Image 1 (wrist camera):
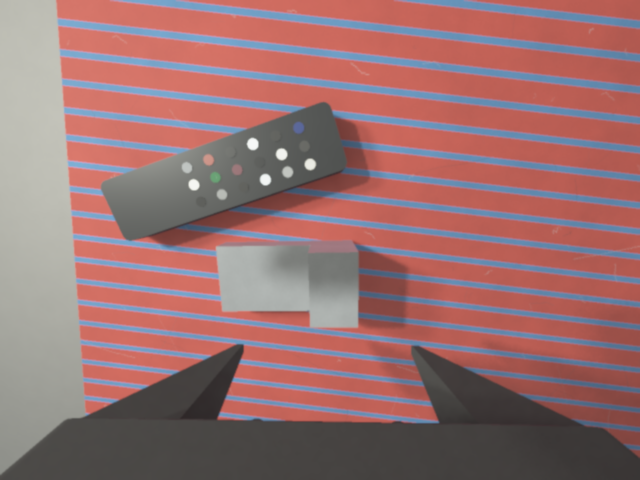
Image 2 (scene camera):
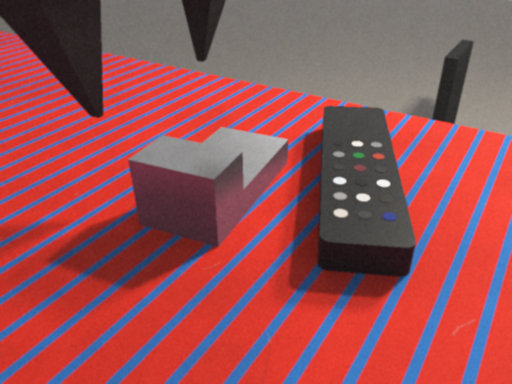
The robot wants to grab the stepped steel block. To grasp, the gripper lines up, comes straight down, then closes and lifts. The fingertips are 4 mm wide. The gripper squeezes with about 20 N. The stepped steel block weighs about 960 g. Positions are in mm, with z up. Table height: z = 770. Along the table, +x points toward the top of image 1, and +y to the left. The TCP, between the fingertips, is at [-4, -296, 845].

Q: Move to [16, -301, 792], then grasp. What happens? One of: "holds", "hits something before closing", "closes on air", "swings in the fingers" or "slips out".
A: holds

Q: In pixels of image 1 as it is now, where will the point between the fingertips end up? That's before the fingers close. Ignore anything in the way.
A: [334, 275]

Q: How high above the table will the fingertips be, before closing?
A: 22 mm
